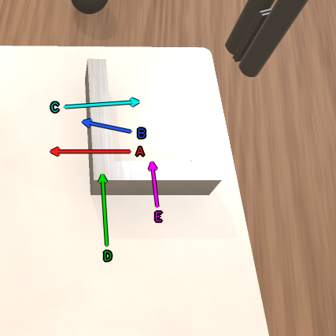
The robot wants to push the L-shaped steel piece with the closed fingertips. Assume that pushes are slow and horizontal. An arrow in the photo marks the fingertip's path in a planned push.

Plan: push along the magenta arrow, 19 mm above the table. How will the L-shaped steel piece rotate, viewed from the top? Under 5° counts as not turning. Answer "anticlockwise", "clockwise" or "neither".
anticlockwise
